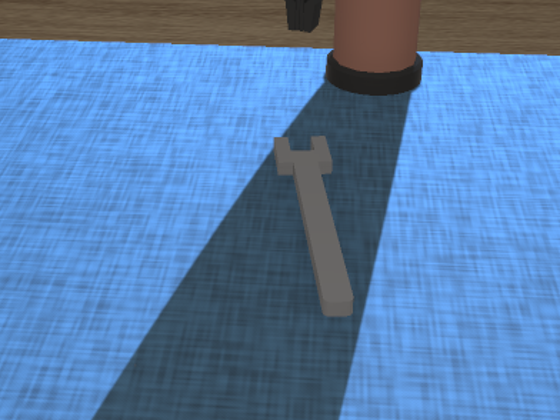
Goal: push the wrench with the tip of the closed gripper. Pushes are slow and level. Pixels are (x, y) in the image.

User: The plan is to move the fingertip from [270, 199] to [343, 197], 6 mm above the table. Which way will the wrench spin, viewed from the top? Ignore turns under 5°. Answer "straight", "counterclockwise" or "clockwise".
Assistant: clockwise
